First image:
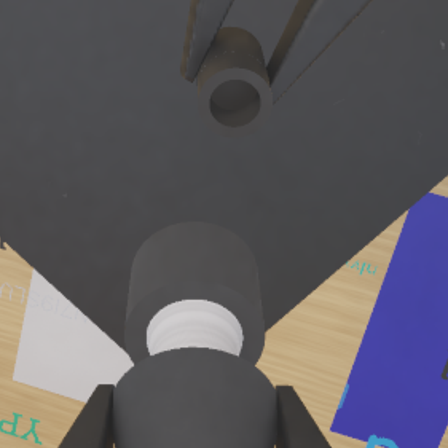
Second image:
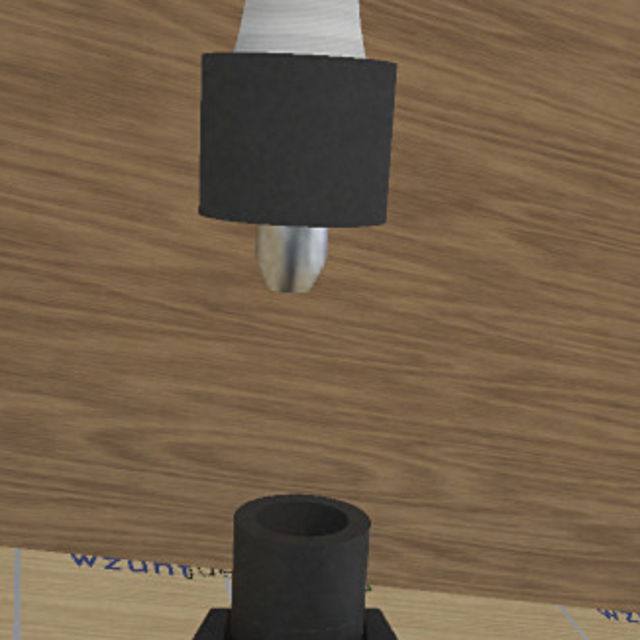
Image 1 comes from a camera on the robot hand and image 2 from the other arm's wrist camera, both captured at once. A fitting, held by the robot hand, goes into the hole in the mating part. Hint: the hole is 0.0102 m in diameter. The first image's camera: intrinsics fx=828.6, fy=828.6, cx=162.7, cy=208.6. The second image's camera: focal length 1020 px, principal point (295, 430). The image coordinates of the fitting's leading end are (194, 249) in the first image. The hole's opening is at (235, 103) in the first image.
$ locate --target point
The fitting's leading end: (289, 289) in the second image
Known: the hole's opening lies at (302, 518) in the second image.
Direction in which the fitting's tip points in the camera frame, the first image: [0.03, -0.49, 0.87]
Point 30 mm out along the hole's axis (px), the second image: (316, 240)
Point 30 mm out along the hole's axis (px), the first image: (242, 172)
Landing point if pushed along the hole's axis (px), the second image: (281, 453)
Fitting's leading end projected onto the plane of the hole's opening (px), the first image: (194, 195)
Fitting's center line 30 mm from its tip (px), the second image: (300, 29)
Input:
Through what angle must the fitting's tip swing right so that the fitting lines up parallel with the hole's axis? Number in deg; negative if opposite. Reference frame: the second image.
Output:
0
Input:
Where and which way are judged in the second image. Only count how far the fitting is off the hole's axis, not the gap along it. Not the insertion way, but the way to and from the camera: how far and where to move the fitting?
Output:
22 mm closer to the camera
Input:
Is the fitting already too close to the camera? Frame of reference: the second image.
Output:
No
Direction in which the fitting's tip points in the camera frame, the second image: [-0.05, 0.96, 0.29]
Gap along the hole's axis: 21 mm
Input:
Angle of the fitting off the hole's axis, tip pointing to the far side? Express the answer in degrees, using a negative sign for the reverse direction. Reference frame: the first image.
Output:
0
